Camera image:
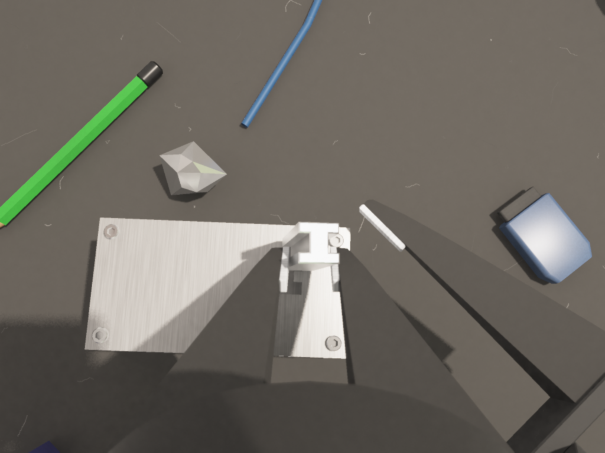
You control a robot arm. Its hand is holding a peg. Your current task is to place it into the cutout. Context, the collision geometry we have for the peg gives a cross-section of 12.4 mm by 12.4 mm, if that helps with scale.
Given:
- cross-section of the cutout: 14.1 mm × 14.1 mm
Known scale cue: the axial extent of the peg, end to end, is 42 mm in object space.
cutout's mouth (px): [284, 276]
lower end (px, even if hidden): [297, 254]
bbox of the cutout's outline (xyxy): [265, 257, 302, 294]
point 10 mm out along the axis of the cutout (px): [284, 274]
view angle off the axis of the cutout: 3 degrees
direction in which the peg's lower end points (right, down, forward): [-0.16, 0.16, 0.97]
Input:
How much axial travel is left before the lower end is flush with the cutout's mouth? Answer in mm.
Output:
Unclear when looking along the axis: probably 0 to 6 mm. A look from the side would help.
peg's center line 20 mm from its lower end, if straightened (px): [299, 249]
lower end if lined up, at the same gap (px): [284, 275]
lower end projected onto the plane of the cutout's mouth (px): [297, 255]
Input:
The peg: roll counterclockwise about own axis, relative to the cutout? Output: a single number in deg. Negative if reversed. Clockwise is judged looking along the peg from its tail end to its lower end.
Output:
2
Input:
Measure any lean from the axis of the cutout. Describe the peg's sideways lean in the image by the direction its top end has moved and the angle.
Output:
Right, 7°
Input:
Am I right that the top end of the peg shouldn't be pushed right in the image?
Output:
Yes
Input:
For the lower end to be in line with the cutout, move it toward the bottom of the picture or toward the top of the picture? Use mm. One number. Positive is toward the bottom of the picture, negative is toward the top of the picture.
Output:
8.1
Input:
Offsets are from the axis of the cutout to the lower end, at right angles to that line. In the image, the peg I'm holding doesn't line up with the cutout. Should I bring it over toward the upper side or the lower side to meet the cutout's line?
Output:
lower
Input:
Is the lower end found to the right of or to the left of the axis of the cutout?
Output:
right
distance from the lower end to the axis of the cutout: 9.7 mm
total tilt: 7 degrees
